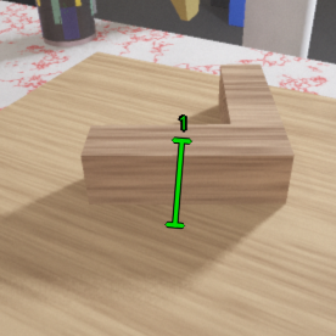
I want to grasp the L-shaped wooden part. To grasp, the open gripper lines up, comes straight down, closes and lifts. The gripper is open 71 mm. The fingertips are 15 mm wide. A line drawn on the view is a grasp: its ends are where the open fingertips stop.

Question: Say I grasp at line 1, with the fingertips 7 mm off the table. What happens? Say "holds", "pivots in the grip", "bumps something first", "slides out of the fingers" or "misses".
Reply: holds
